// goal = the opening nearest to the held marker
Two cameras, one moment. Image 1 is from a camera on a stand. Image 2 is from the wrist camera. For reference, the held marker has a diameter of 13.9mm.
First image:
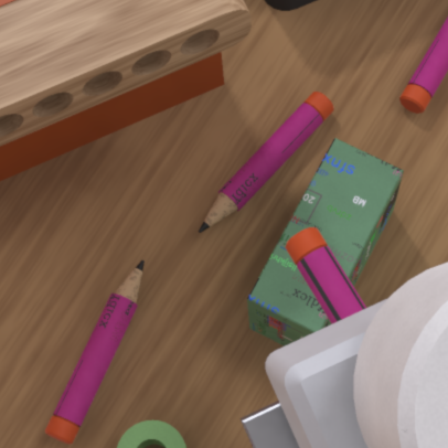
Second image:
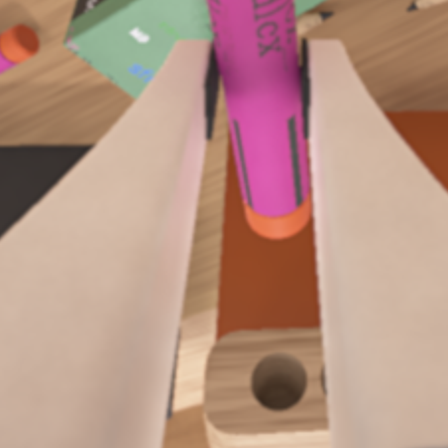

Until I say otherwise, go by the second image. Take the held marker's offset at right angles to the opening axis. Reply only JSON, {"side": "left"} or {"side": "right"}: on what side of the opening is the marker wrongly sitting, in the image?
{"side": "left"}
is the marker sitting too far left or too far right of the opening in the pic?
too far left
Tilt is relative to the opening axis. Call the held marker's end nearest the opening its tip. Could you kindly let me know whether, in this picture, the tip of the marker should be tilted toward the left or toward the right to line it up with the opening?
The tip should be tilted toward the left.
